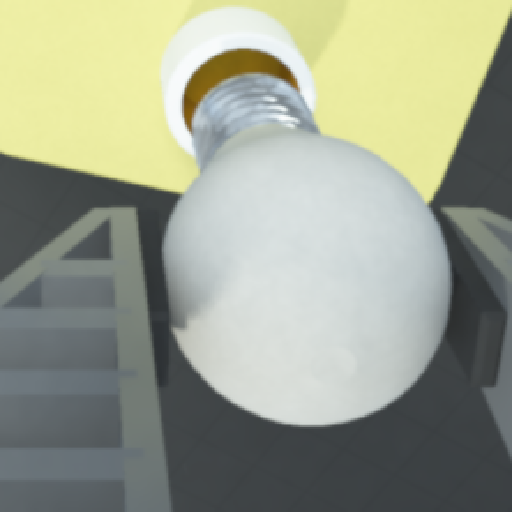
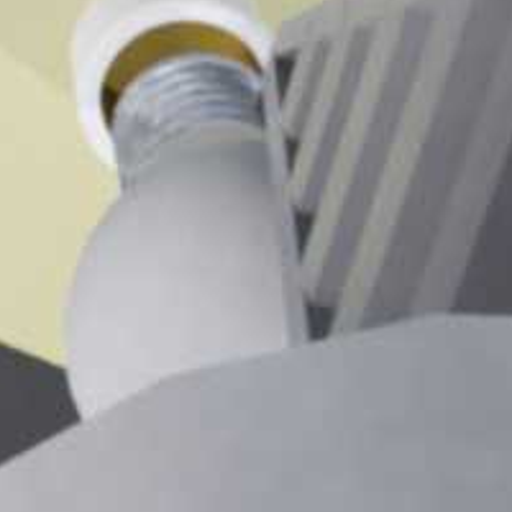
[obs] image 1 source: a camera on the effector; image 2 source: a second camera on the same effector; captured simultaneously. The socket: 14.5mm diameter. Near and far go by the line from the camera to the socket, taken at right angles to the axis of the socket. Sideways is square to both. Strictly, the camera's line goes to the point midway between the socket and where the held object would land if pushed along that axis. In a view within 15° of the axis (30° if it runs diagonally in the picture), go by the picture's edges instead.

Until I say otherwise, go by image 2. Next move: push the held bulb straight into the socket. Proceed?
Yes. It's lined up and straight, so slide it straight in.
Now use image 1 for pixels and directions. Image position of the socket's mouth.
[241, 104]
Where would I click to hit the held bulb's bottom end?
[250, 127]
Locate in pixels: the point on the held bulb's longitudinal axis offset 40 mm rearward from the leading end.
[328, 352]
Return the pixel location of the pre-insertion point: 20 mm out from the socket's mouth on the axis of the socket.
[268, 185]
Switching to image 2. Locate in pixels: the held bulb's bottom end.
[194, 127]
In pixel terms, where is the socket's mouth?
[183, 97]
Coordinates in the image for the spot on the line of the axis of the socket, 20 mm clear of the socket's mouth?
[219, 213]
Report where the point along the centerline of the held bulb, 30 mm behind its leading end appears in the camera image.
[262, 341]
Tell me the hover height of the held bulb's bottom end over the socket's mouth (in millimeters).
6 mm
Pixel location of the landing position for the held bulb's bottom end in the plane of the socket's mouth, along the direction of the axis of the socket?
[184, 95]
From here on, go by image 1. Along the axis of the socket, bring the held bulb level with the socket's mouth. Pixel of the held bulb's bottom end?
[243, 104]
